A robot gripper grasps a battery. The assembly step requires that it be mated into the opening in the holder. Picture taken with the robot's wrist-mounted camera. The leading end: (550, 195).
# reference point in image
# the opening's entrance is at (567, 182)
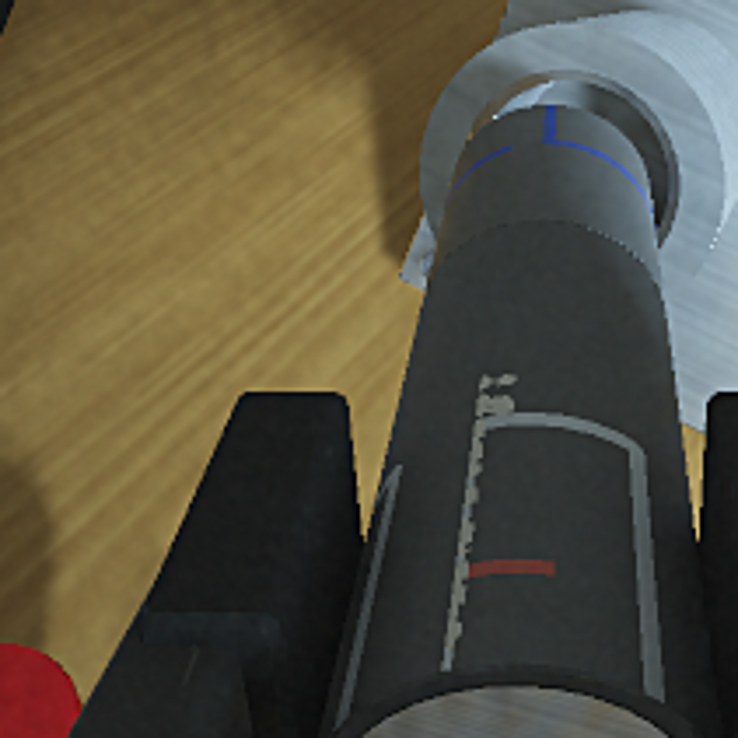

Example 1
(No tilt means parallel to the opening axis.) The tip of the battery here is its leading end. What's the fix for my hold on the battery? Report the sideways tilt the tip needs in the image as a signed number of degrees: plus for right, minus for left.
13°

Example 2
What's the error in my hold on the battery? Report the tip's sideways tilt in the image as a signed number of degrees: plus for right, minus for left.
-13°

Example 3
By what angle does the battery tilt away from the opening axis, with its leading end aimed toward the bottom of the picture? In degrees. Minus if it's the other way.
-15
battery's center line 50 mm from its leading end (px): (533, 533)
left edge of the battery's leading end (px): (451, 200)
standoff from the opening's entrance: 10 mm
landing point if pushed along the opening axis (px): (571, 179)
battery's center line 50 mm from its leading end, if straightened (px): (350, 345)
